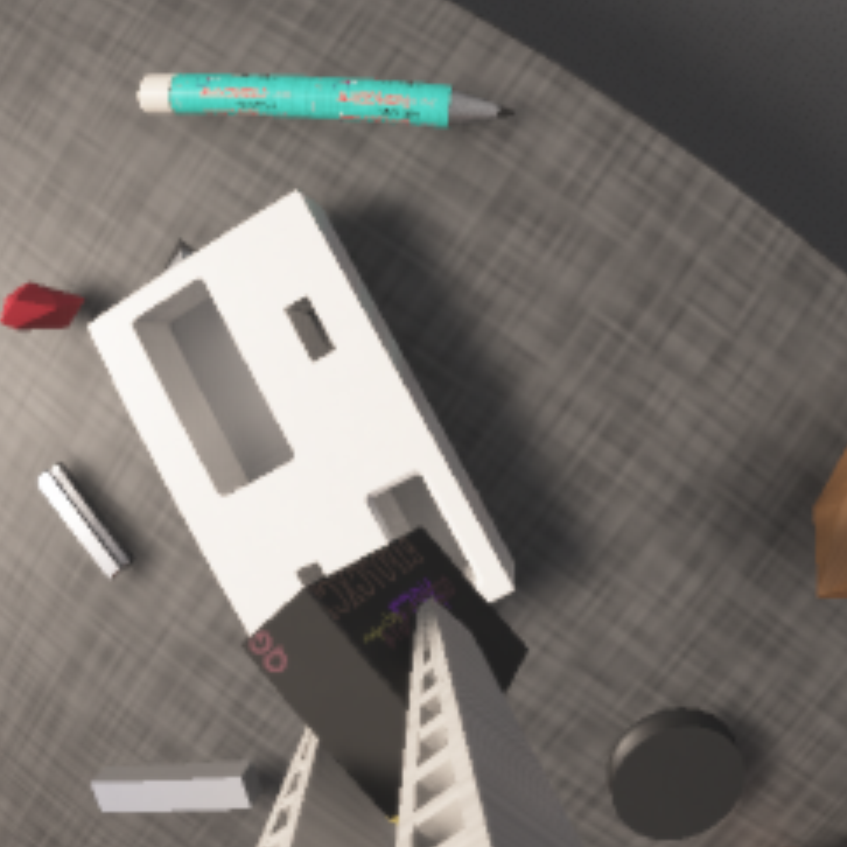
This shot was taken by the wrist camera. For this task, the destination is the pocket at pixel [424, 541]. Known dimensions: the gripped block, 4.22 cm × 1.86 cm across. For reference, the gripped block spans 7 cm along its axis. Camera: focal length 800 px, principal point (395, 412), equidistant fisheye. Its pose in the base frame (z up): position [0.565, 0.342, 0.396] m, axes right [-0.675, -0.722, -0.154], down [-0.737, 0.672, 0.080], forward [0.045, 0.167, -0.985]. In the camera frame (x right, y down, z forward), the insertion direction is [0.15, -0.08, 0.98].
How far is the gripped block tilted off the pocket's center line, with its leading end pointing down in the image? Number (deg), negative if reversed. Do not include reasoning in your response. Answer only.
3.4
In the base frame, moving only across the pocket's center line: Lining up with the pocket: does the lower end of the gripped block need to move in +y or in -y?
+y
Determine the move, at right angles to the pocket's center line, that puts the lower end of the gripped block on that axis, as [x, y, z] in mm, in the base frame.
[10.5, 10.5, 0.0]
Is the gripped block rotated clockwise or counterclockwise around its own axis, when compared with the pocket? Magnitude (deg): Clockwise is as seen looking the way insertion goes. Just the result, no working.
counterclockwise, 14.9°
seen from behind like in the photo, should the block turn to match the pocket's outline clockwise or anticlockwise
clockwise
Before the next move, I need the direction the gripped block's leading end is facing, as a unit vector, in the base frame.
[-0.15, -0.08, -0.98]
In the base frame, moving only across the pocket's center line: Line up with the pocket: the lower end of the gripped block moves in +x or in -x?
+x
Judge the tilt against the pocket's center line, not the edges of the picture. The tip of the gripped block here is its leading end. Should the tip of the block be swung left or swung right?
It should be swung left.
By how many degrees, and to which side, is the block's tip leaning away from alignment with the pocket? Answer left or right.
9.4 degrees, right
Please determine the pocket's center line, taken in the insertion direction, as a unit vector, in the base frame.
[0.00, 0.00, -1.00]
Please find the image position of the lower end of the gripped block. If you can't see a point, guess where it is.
(449, 609)
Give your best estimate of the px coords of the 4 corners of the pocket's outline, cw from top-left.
(369, 498), (419, 473), (478, 582), (429, 606)
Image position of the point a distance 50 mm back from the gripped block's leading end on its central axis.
(385, 672)
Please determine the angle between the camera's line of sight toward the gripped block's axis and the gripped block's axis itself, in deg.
20.7°
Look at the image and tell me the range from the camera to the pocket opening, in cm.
27.4 cm
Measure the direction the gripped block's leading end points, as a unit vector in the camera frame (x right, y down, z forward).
[0.31, -0.02, 0.95]
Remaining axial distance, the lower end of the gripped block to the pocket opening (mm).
Hard to tell from this far: roughly 46 to 74 mm. A closer look would help.
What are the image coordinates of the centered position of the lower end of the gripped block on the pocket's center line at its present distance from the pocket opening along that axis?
(391, 605)
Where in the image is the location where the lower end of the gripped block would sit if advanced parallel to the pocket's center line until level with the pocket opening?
(467, 543)
